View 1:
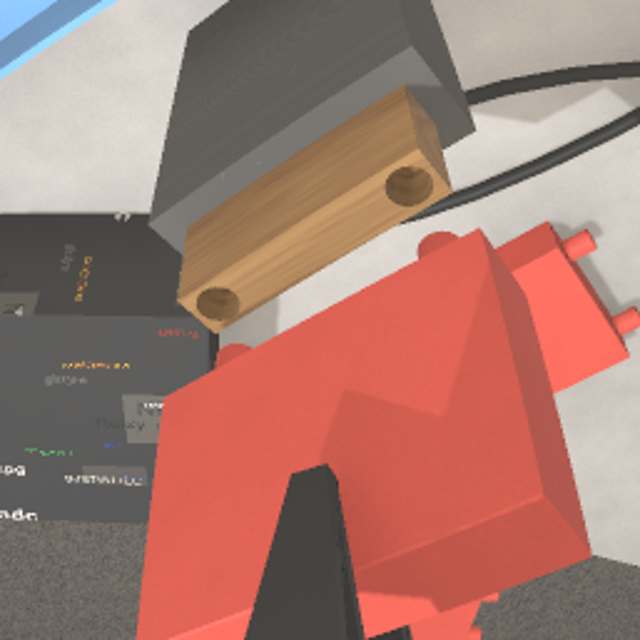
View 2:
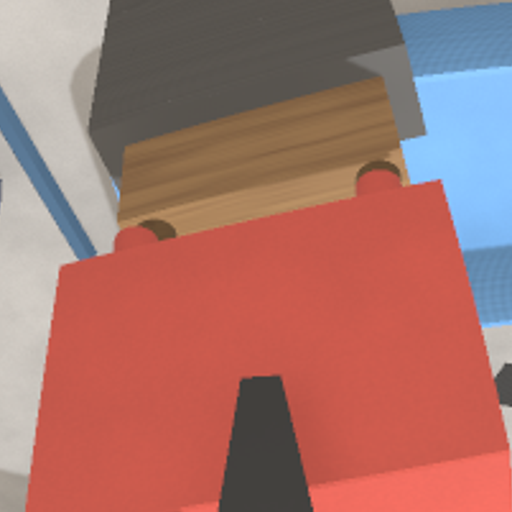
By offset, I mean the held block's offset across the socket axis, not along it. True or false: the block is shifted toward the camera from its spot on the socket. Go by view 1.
False

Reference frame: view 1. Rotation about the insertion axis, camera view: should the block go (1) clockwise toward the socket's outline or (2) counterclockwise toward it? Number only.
2

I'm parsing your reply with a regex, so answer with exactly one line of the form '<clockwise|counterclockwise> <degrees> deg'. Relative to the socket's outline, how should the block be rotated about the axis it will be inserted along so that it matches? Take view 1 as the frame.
counterclockwise 2 deg

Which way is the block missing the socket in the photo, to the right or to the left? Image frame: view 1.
It's missing it to the right.

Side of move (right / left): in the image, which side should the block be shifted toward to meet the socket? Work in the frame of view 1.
Left

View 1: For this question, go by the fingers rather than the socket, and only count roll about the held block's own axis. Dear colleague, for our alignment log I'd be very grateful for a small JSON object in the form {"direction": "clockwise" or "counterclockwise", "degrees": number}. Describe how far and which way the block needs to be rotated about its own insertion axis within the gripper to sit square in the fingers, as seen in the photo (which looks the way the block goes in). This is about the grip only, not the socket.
{"direction": "clockwise", "degrees": 11}
